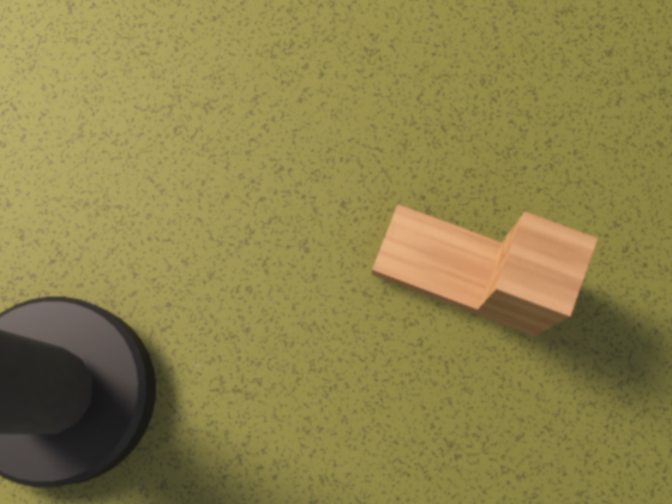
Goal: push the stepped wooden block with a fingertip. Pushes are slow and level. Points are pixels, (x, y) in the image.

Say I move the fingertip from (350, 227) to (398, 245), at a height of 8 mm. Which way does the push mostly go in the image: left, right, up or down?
right

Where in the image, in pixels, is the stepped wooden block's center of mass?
(505, 274)

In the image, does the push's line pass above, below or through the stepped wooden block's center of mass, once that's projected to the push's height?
Through it

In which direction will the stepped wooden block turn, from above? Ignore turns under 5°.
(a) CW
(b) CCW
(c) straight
c
